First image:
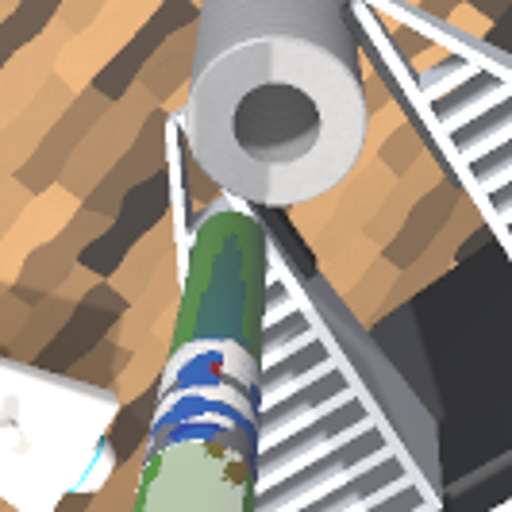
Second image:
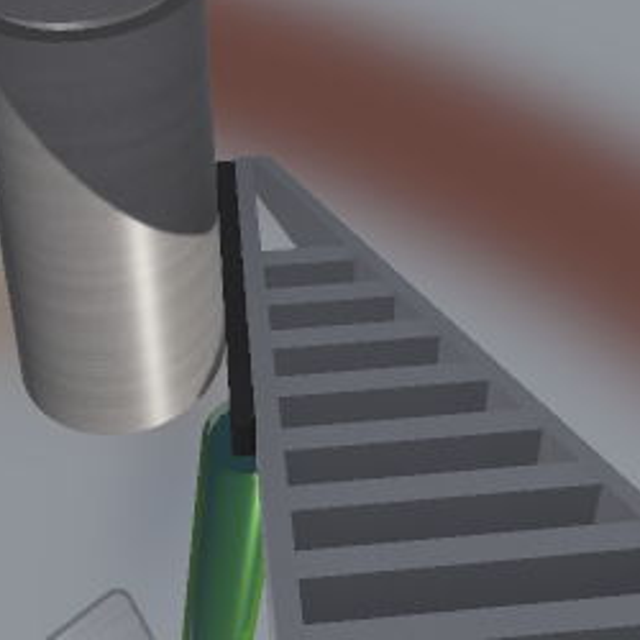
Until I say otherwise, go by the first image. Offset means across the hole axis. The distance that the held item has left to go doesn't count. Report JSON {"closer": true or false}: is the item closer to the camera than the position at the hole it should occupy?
{"closer": false}
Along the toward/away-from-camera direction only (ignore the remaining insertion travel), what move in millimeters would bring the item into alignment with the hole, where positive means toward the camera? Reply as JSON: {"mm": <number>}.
{"mm": 13.2}
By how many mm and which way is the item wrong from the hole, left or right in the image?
4.6 mm left
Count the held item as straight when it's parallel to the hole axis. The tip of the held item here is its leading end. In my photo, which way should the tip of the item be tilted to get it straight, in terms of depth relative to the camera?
Toward the camera
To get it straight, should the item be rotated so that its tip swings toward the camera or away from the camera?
Toward the camera
